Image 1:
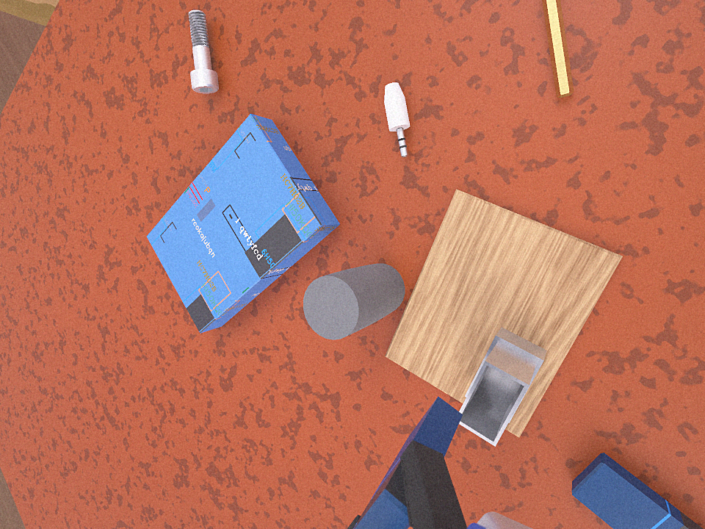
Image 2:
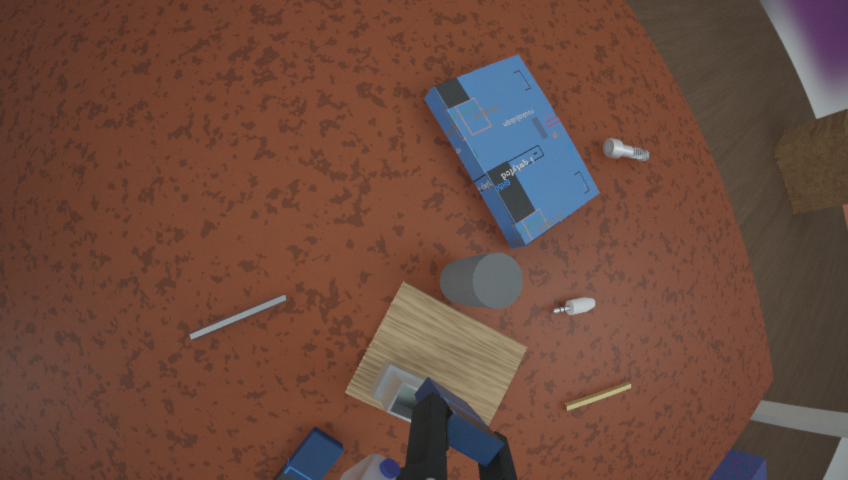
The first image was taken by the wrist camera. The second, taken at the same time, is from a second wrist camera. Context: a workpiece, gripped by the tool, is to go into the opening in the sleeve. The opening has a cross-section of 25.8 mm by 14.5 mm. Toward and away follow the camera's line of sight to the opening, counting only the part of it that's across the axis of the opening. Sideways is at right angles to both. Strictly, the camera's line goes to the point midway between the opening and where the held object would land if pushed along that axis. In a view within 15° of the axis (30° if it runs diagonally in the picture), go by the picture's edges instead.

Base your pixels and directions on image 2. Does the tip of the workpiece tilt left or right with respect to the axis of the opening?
Right

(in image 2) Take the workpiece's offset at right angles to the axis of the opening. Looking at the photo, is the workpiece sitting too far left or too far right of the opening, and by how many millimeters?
Too far right, 1.9 mm

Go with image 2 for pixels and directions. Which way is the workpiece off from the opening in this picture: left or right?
right

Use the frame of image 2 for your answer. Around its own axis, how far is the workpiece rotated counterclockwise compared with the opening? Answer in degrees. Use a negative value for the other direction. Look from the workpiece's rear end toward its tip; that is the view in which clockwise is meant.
-9

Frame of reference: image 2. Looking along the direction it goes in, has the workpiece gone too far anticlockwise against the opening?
No

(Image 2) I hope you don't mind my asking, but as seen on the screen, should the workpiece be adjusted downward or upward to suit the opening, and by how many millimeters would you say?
Downward, 12.8 mm

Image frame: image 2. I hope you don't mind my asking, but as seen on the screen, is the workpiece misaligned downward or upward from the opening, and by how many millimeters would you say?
Upward, 12.8 mm

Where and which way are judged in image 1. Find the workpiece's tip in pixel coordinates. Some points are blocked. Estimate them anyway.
(435, 424)

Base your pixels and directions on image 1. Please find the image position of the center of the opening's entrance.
(490, 403)

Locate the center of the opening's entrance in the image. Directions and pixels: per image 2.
(420, 408)

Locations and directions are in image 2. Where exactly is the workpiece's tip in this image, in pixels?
(440, 398)

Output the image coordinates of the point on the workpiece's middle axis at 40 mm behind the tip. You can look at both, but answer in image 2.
(465, 433)

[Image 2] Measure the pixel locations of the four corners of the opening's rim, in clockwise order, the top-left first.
(403, 384), (449, 404), (435, 429), (389, 410)

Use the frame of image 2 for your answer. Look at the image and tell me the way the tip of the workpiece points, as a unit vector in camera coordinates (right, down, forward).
[-0.17, 0.10, 0.98]

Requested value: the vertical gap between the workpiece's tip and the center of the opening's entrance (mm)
26.3 mm

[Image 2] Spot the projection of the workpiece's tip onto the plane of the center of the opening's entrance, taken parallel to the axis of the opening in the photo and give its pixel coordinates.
(423, 382)

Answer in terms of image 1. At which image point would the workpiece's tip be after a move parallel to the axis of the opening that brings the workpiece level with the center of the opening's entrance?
(456, 395)

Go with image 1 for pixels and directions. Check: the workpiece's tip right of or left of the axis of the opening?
Left
